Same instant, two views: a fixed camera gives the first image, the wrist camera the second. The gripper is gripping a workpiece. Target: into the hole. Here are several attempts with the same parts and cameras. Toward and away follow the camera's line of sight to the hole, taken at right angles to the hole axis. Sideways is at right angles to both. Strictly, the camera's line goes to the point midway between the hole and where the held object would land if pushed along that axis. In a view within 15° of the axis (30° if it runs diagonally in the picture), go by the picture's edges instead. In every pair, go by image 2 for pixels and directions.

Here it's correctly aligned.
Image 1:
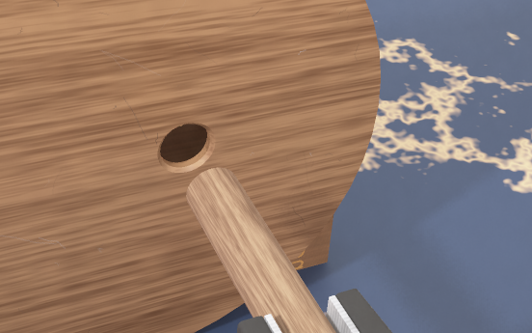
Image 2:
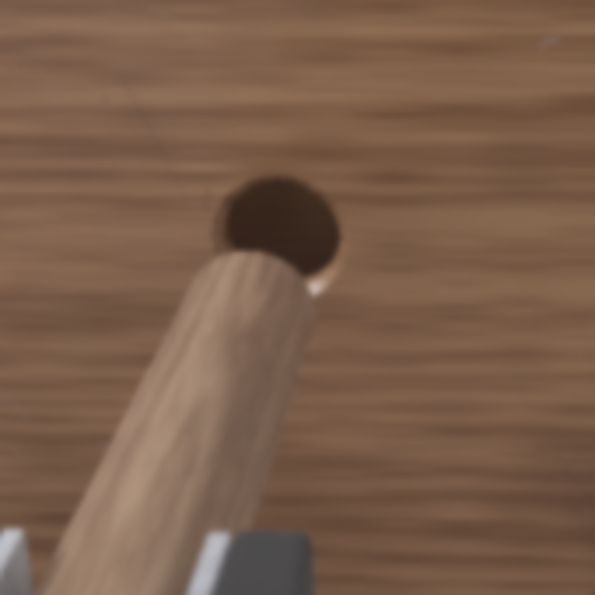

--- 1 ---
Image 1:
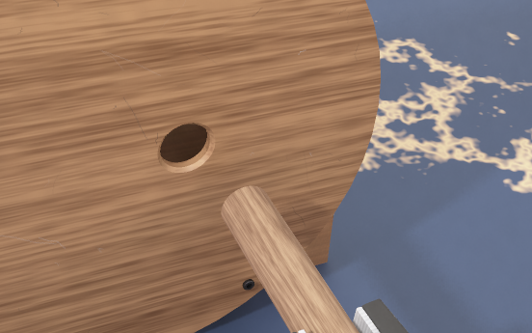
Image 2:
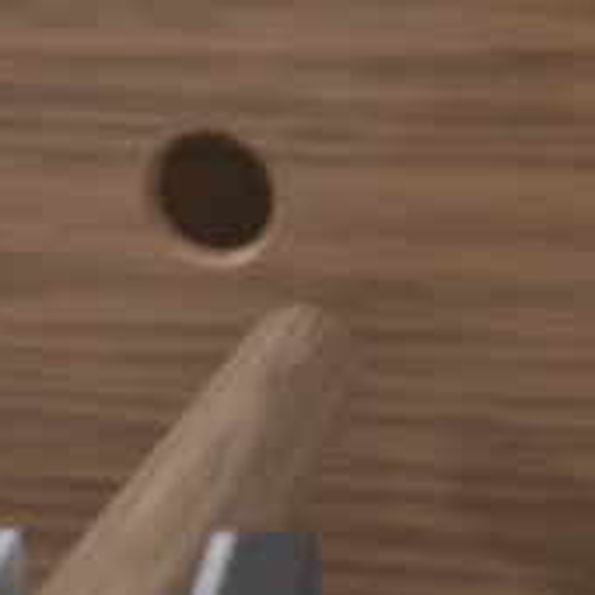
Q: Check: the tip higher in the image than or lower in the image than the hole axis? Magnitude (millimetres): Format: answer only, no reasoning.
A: Lower, 18.3 mm
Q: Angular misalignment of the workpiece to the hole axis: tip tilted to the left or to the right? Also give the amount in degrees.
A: 0°
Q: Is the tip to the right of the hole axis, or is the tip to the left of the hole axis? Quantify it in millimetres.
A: Right, 15.4 mm
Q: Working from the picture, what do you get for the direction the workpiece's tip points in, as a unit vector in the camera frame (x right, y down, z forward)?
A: [0.12, -0.26, 0.96]

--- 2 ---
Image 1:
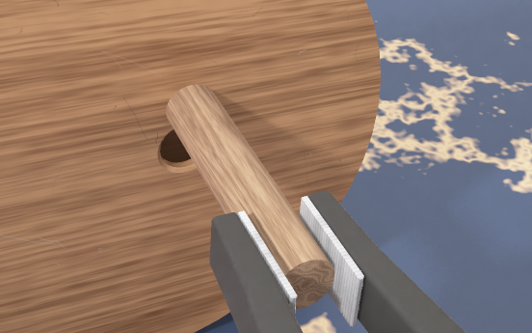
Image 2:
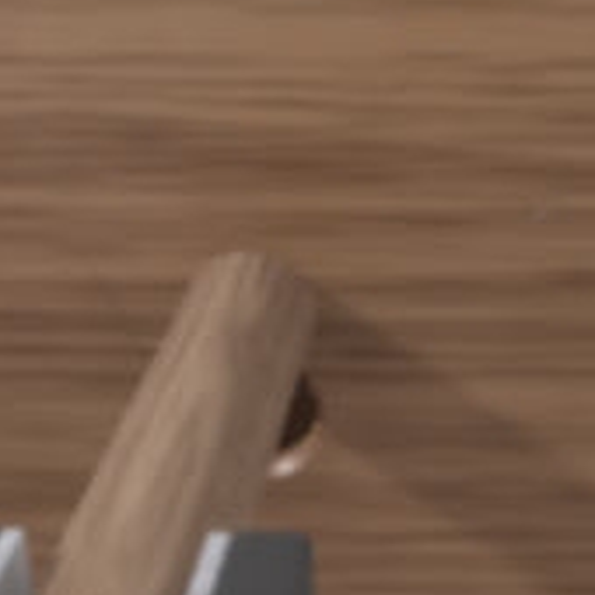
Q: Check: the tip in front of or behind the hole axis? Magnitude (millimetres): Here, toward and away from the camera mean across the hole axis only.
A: In front, 15.0 mm
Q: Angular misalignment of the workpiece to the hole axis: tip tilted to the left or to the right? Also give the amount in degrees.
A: 0°
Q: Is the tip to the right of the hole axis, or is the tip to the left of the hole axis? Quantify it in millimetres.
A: Left, 4.9 mm
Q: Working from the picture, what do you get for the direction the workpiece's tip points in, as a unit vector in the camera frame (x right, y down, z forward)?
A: [0.02, -0.38, 0.92]

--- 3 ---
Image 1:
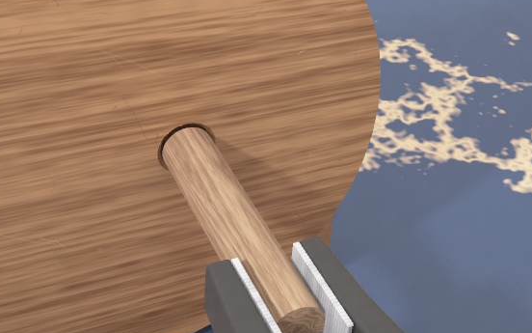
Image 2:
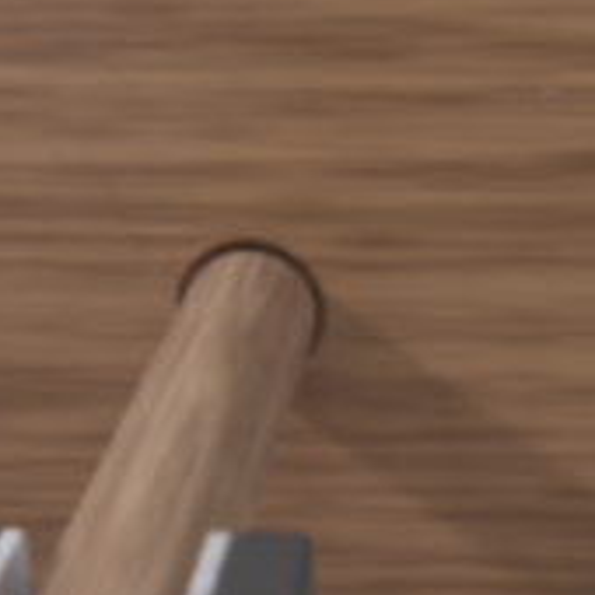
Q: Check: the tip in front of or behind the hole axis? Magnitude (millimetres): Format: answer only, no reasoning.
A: Behind, 0.1 mm
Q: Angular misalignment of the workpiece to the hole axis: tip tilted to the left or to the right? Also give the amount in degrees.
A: 0°
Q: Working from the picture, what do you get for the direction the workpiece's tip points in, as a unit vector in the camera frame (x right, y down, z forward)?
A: [0.02, -0.38, 0.92]

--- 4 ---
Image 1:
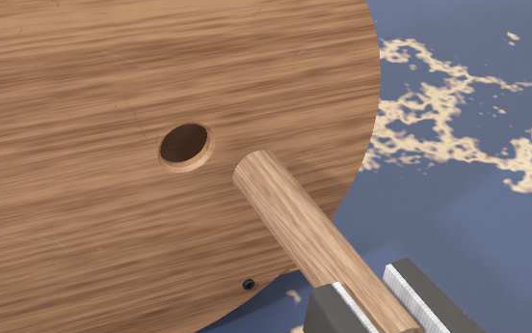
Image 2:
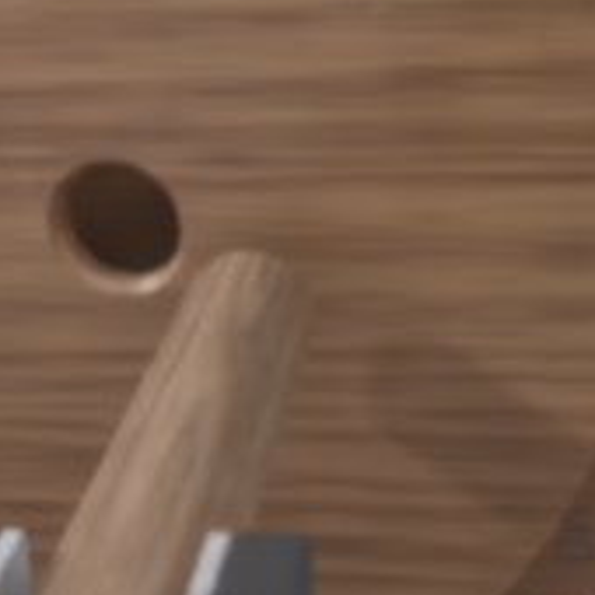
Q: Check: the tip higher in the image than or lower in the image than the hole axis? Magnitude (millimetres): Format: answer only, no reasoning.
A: Lower, 6.6 mm
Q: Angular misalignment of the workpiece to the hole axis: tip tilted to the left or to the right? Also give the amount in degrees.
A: Left, 5°
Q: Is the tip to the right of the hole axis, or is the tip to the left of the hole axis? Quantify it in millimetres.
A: Right, 20.5 mm
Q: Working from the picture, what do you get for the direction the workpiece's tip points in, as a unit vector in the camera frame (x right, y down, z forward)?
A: [0.02, -0.38, 0.92]
